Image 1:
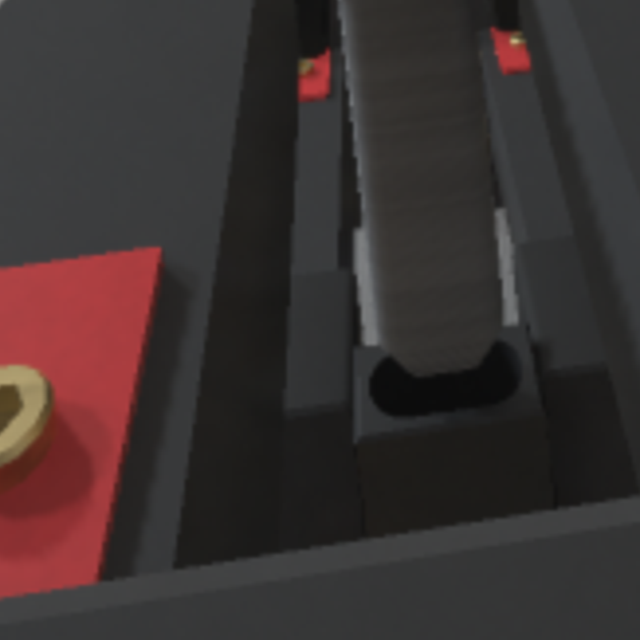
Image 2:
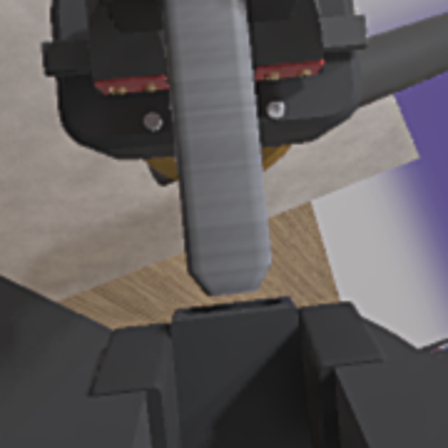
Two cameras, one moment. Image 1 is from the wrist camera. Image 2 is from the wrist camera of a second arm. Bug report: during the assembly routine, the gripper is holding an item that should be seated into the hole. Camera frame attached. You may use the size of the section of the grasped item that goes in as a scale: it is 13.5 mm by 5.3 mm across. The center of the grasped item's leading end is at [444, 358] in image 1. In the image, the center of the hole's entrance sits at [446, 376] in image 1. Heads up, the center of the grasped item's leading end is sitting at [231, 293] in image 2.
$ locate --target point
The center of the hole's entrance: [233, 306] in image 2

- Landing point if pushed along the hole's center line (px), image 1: [446, 376]
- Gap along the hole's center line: 2.1 mm
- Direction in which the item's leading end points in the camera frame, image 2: [0.10, 0.99, -0.06]
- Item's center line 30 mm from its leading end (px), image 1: [416, 94]
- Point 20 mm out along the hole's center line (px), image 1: [428, 203]
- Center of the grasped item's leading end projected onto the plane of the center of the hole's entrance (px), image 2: [233, 306]
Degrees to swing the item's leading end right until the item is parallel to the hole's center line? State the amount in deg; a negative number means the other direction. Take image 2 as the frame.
0
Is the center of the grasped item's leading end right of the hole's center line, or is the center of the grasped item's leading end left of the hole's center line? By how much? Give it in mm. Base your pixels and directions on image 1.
0.0 mm
